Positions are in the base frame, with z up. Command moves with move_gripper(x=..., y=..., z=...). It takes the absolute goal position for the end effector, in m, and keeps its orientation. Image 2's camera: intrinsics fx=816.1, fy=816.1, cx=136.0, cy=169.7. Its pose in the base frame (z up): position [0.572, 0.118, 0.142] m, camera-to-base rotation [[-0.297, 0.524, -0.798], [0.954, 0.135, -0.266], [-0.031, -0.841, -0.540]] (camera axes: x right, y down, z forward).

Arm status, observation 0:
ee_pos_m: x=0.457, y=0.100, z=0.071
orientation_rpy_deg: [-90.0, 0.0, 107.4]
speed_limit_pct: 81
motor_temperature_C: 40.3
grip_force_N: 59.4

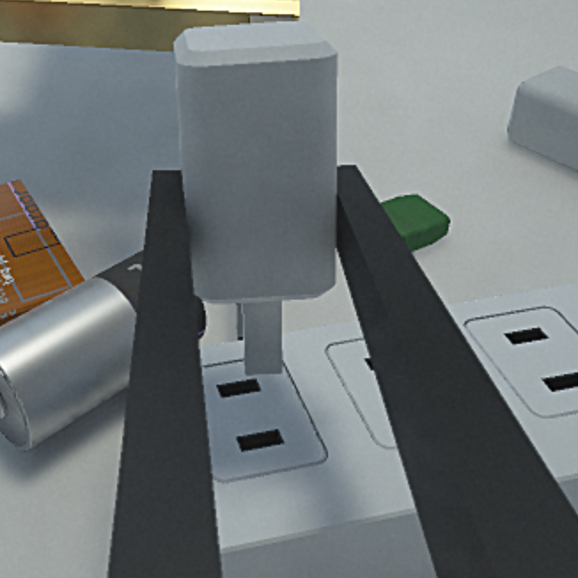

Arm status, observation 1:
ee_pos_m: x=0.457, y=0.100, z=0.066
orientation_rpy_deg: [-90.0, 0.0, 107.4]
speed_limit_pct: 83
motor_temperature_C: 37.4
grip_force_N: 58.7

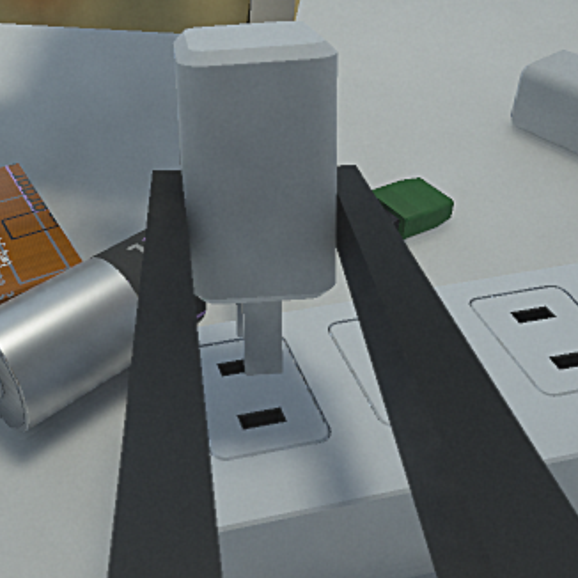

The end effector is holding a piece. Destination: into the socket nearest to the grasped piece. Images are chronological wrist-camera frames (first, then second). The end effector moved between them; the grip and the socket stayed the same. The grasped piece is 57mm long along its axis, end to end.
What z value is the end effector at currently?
0.066 m

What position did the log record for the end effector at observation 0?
x=0.457, y=0.100, z=0.071

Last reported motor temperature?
37.4 C
